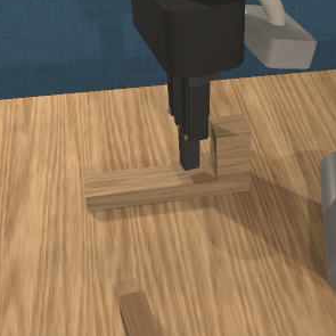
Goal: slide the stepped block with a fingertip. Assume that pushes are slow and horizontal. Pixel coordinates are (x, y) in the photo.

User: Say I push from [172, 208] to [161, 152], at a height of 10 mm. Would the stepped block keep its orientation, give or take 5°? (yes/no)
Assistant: no
